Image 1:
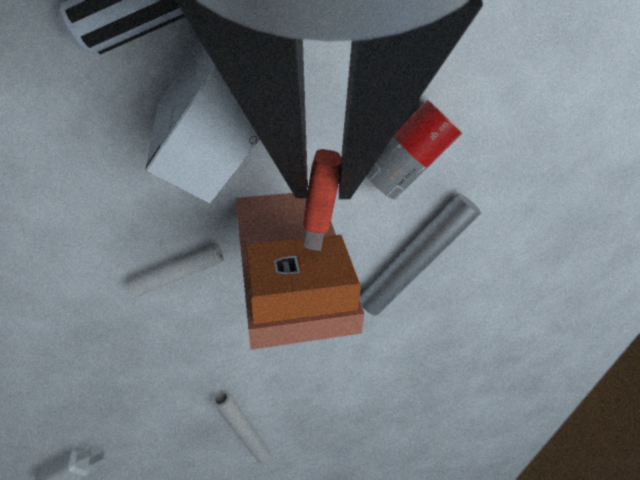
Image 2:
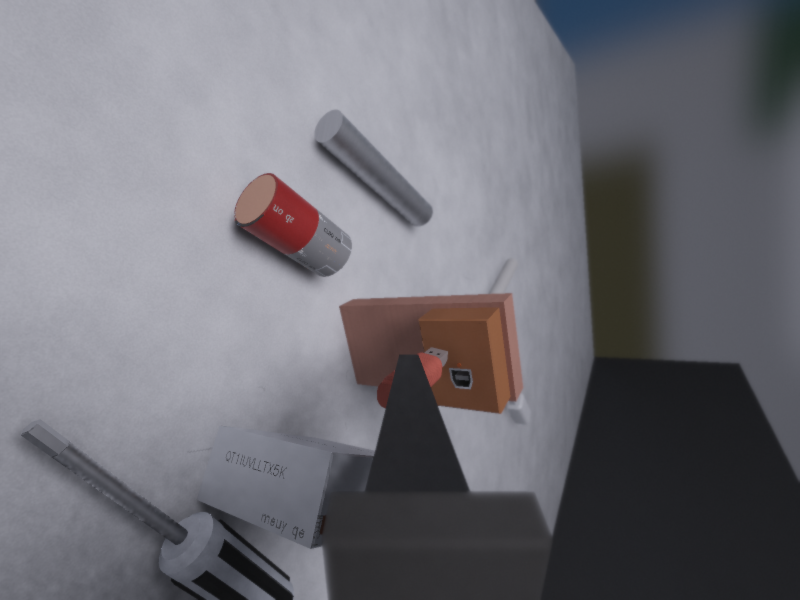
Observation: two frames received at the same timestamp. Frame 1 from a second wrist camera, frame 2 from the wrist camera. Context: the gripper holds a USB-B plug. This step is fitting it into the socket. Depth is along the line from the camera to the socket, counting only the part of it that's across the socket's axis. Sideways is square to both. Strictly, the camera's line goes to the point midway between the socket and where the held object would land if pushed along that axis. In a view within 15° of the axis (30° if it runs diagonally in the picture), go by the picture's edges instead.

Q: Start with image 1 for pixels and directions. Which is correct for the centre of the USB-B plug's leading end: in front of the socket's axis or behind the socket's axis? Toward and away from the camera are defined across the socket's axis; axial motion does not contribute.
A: Behind
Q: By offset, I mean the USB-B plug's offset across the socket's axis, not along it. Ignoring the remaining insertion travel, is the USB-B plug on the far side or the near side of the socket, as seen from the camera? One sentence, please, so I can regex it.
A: It is on the far side.
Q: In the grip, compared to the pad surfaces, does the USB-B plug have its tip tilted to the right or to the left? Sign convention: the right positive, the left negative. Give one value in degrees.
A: -7.2
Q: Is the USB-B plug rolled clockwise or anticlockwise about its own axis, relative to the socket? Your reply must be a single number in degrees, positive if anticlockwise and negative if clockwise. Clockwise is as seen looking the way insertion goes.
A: -12.7
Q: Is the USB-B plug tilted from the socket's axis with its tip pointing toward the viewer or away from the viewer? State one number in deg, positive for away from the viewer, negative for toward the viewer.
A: 1.9
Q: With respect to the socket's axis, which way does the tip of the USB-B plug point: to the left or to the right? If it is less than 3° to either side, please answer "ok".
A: Left
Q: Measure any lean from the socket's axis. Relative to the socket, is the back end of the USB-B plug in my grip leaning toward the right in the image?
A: Yes
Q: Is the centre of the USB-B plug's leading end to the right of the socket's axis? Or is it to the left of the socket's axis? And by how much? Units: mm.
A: 11.2 mm right
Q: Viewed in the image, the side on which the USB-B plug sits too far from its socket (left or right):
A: Right
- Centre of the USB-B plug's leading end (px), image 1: (312, 244)
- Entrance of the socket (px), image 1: (286, 265)
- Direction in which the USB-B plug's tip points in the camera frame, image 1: [-0.14, 0.74, 0.66]
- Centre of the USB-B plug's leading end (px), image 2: (439, 356)
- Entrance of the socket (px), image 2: (461, 378)
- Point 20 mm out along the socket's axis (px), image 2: (443, 401)
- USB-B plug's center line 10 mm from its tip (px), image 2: (430, 364)
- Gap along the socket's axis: 4.4 mm
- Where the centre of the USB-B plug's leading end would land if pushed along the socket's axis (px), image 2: (443, 352)
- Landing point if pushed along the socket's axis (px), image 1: (312, 251)
